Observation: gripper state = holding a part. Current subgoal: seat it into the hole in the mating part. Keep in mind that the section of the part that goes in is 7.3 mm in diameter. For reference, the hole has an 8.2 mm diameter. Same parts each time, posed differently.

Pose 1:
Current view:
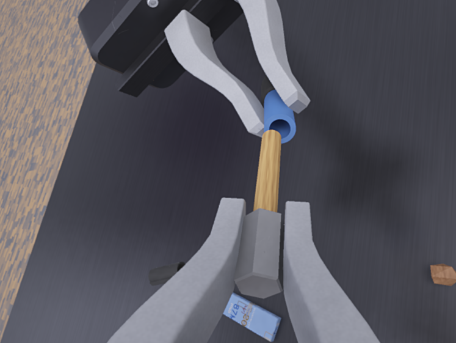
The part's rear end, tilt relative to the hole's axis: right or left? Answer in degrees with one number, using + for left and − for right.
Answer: 4.7
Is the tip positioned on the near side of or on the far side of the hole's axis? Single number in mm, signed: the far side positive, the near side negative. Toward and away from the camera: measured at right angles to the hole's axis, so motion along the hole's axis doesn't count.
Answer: 3
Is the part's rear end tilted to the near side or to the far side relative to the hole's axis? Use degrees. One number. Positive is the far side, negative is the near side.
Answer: 11.7
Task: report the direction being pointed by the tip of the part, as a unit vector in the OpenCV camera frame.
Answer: [0.06, -0.69, 0.72]

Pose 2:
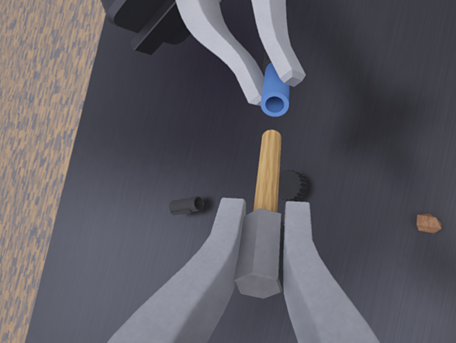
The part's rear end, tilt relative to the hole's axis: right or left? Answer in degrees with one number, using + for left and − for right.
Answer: 0.0
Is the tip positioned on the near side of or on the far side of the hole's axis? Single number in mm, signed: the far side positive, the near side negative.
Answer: 0
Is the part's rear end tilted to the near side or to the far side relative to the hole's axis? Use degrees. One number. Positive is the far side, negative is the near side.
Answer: 0.0
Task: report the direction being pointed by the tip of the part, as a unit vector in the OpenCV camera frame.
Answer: [0.06, -0.69, 0.72]

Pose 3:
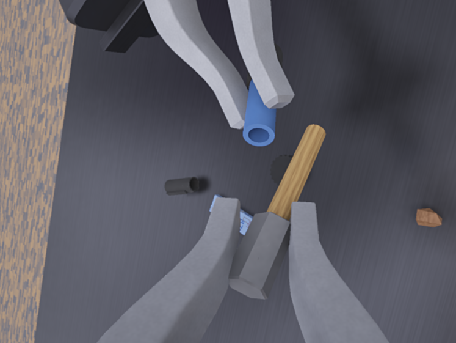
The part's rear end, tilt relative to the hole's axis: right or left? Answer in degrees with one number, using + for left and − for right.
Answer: 19.1
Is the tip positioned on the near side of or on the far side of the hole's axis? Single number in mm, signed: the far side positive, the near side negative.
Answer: -5
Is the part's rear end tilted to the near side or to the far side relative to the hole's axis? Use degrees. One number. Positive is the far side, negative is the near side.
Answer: -0.3
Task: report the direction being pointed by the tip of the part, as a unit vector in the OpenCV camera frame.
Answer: [0.38, -0.74, 0.56]

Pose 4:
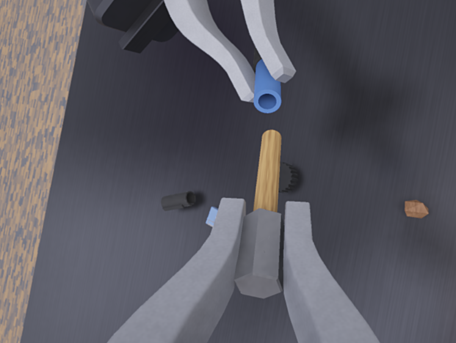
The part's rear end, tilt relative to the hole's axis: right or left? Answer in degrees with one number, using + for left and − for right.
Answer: 3.0
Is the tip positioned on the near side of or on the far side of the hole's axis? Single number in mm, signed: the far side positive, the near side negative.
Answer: -2
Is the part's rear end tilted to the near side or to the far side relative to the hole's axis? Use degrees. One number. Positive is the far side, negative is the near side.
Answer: -1.6
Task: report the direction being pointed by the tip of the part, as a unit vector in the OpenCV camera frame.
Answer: [0.06, -0.69, 0.72]

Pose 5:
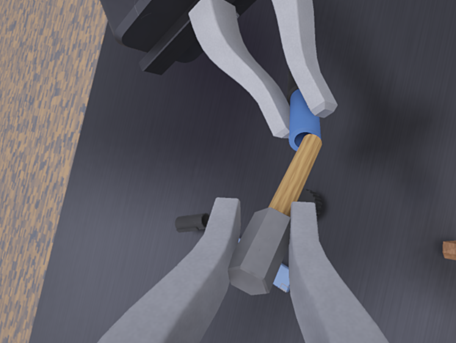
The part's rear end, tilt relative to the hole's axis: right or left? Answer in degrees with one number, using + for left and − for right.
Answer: 17.6
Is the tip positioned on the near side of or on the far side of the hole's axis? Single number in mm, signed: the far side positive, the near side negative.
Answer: 0
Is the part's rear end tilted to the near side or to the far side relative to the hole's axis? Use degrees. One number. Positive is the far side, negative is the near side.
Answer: -2.0
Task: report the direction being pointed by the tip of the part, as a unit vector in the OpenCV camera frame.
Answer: [0.36, -0.65, 0.67]

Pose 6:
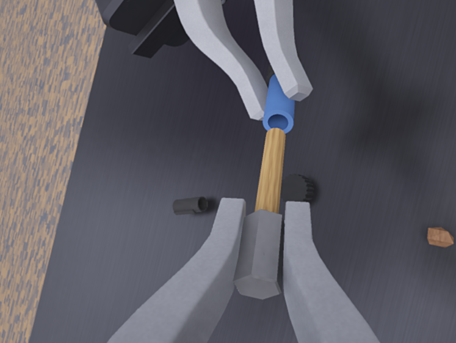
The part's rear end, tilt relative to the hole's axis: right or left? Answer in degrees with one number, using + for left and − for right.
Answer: 0.0
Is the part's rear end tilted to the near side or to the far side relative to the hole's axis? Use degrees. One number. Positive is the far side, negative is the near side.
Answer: -0.1
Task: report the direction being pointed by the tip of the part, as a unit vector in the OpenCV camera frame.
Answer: [0.09, -0.71, 0.70]

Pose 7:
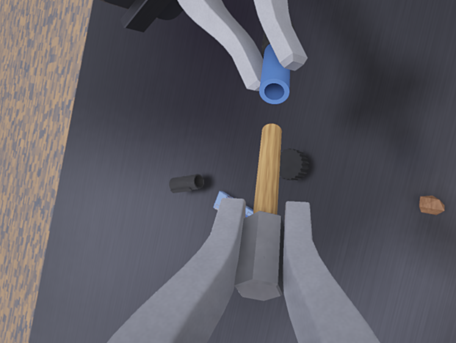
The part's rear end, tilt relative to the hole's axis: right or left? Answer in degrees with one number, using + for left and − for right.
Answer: 0.0
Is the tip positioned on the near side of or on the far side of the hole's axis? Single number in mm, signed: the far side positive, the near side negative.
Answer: 4
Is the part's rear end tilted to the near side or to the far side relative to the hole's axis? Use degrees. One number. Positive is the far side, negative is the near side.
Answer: 0.0
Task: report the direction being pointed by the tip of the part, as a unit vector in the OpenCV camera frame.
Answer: [0.06, -0.75, 0.65]
